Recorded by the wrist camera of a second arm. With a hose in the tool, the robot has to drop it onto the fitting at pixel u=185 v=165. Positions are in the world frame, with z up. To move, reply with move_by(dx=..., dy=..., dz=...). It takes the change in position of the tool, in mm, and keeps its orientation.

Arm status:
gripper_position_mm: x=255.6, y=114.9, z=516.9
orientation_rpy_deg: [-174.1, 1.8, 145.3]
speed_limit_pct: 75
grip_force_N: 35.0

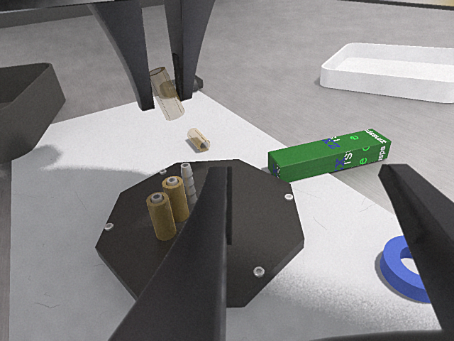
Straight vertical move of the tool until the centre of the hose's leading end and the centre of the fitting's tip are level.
move_by(dx=0.0, dy=0.0, dz=-29.6)
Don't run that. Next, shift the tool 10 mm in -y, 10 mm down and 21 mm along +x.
move_by(dx=21.0, dy=-10.0, dz=-10.0)
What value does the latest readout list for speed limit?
75%
